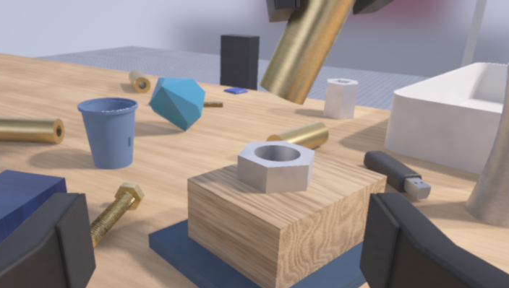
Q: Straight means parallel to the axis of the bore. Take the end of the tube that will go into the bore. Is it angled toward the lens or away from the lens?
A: Toward the lens

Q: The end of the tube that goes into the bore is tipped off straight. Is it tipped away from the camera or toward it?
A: toward

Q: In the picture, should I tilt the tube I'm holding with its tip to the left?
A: No

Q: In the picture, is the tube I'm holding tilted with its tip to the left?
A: Yes

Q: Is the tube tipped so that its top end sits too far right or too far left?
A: right
